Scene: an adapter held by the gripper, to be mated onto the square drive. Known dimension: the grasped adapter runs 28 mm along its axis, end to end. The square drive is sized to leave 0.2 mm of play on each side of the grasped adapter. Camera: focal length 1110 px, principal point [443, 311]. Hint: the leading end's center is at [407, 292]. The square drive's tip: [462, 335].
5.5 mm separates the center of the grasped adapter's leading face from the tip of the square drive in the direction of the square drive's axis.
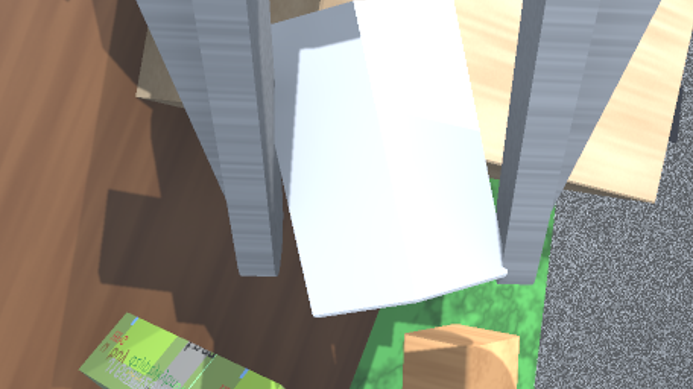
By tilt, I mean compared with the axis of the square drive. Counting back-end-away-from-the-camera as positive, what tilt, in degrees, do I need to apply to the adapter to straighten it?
-2 degrees
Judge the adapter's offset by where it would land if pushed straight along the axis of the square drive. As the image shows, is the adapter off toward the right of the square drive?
No
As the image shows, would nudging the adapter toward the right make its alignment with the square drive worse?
No
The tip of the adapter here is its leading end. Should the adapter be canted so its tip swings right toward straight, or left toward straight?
Left
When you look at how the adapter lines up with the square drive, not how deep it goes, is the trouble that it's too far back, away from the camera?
No
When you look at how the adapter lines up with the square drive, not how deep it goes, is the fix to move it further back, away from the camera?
Yes
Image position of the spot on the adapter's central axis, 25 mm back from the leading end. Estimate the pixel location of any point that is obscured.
[356, 53]
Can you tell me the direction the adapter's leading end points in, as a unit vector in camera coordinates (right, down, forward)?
[0.20, 0.97, 0.13]
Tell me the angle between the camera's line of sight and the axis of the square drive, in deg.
79°
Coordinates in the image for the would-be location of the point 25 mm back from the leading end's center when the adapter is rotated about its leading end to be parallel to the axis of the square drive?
[415, 47]
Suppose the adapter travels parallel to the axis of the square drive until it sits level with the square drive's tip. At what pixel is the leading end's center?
[405, 343]
